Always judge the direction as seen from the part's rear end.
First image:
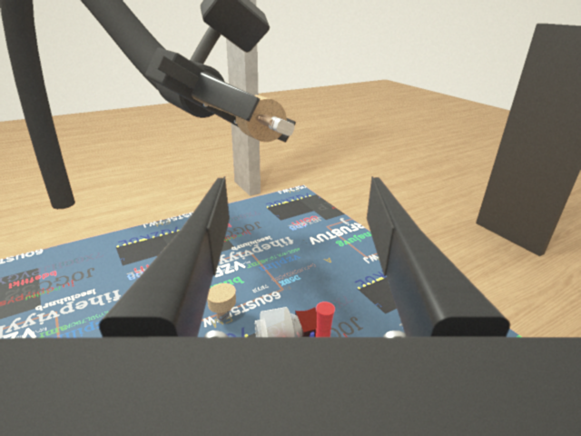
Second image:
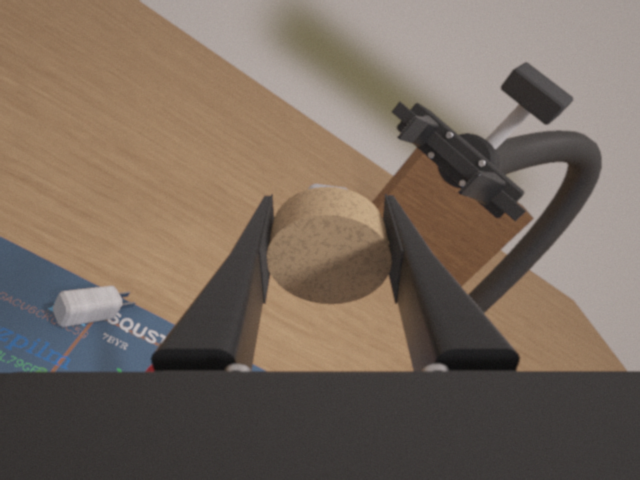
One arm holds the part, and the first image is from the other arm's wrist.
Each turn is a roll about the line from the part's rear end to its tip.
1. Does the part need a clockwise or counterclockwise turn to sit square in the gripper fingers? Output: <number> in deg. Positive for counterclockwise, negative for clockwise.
8
